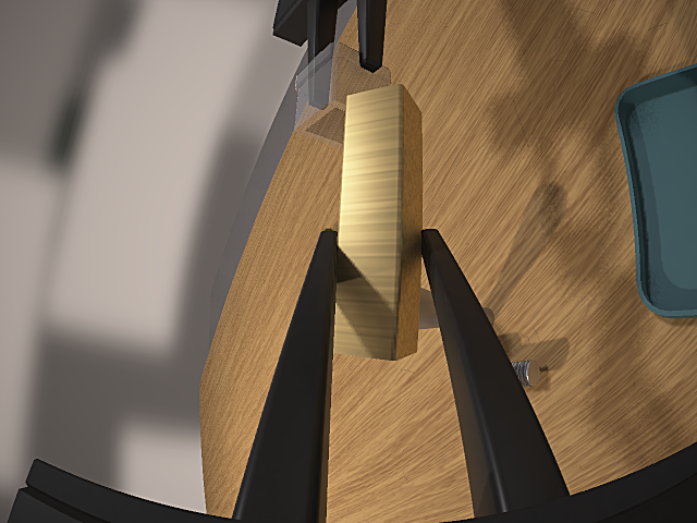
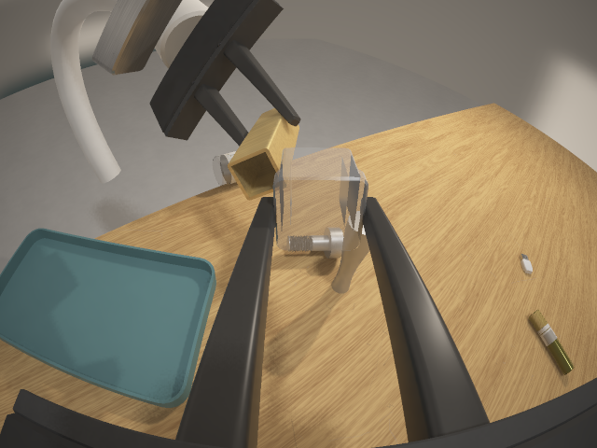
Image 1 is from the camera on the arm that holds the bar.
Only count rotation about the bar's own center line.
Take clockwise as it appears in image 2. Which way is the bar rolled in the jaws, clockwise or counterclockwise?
clockwise
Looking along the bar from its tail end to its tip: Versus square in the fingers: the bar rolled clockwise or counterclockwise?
counterclockwise
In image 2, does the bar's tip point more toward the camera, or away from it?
toward
